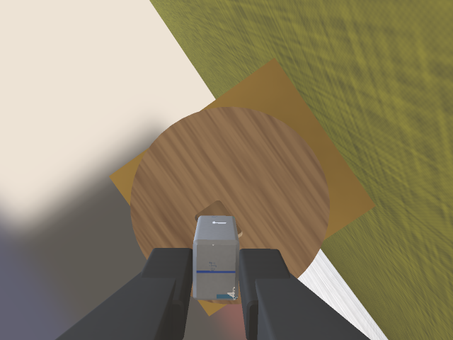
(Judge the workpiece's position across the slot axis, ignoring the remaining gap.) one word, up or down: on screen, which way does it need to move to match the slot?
down
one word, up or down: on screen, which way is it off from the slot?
up
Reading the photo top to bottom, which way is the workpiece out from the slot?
Toward the top
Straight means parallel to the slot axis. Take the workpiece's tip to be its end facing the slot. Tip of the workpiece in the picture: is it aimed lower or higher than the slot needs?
higher
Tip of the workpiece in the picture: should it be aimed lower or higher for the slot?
lower
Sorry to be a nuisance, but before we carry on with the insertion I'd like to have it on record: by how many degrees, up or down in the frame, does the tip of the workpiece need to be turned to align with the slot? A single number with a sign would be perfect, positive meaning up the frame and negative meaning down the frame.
-4°
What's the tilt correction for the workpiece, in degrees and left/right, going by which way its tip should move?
3° right
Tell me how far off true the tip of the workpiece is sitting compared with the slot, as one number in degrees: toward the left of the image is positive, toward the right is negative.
3°
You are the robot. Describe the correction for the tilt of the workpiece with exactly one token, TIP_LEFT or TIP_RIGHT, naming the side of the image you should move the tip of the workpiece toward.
TIP_RIGHT
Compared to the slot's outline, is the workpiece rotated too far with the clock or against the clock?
with
